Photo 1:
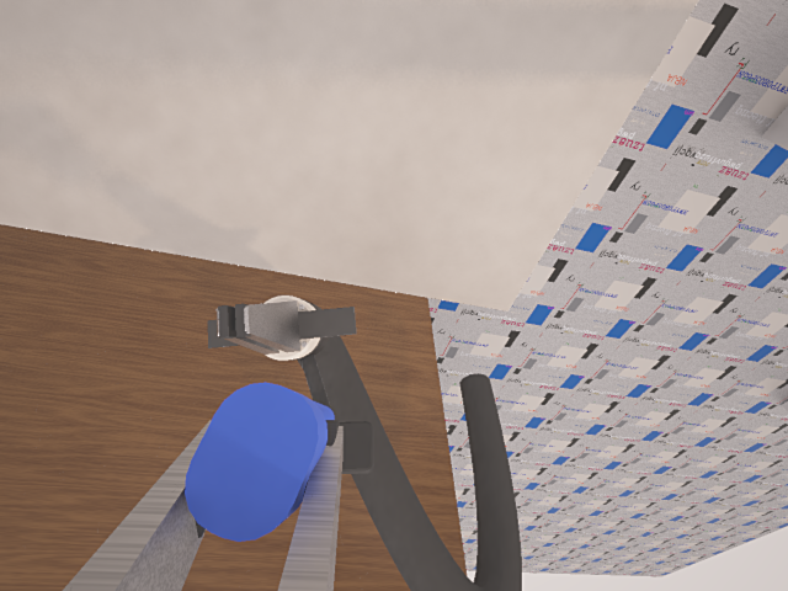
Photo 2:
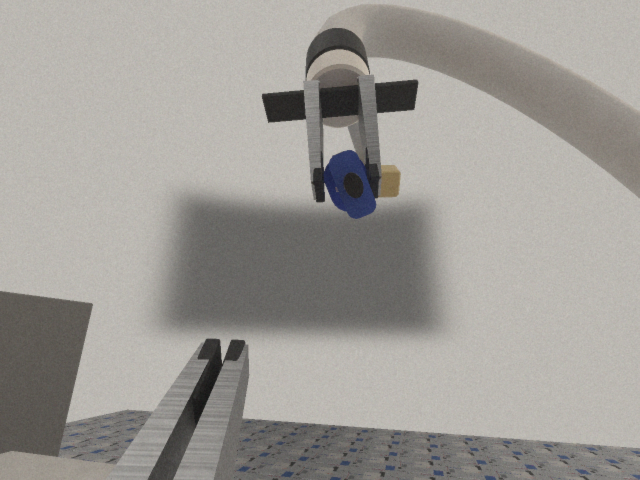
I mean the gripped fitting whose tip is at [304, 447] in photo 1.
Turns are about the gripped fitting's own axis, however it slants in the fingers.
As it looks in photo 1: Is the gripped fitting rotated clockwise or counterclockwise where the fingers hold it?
clockwise
